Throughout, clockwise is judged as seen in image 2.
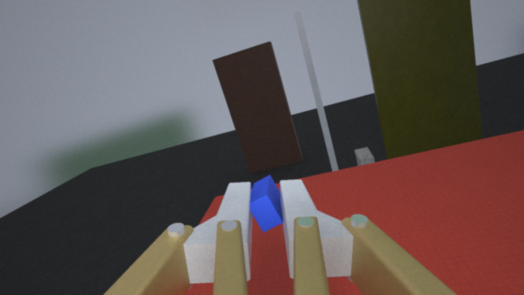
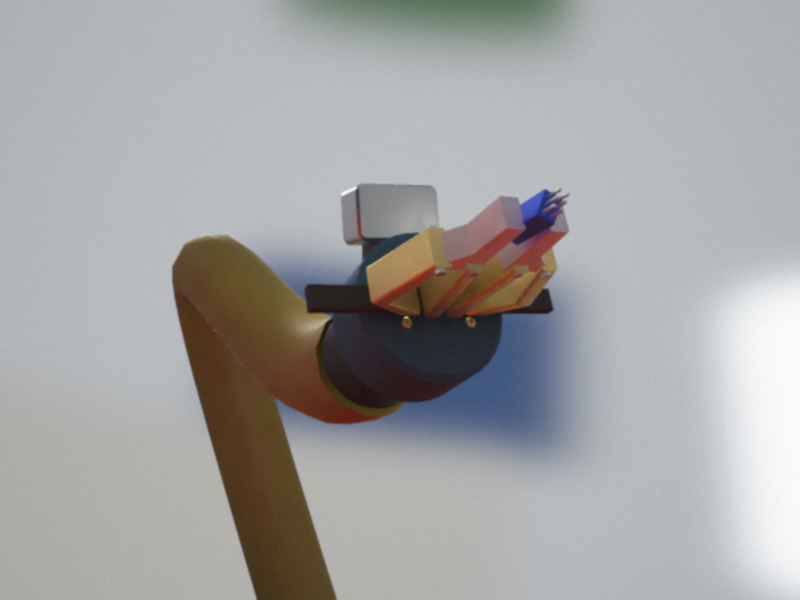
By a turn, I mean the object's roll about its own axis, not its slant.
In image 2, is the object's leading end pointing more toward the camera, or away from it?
toward

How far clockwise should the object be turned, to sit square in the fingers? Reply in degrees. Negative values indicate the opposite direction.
-27
